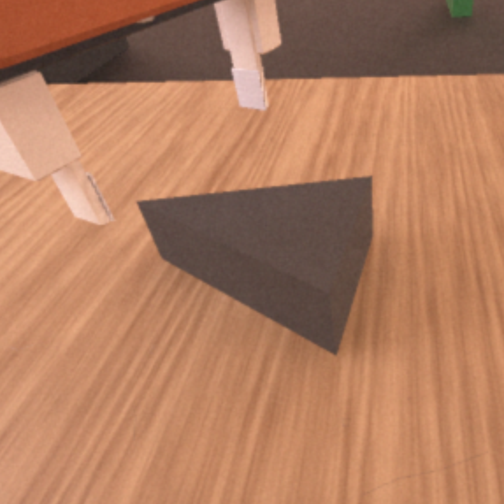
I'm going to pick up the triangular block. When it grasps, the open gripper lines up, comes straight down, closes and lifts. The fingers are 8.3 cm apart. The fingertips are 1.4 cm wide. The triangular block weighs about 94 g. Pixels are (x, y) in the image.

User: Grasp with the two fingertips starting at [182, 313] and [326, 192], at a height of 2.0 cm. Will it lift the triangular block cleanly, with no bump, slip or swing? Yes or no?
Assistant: Yes
